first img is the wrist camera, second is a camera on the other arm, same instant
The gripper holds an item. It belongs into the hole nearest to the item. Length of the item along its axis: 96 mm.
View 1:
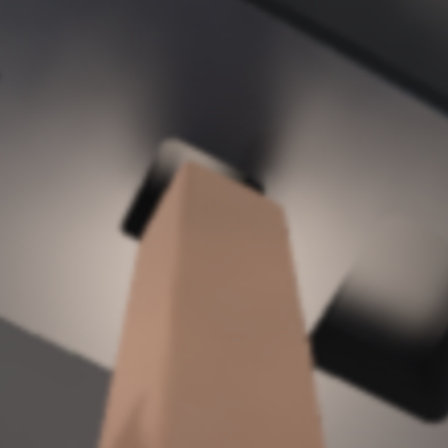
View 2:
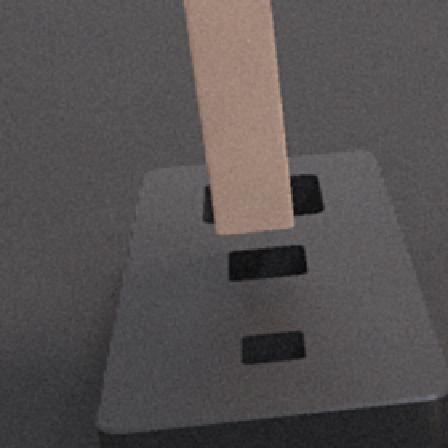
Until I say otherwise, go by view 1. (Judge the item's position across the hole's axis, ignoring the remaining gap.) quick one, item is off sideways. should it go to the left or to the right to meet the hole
to the left

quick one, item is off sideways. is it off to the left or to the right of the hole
to the right

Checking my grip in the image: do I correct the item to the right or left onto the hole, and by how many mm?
Left, 3 mm
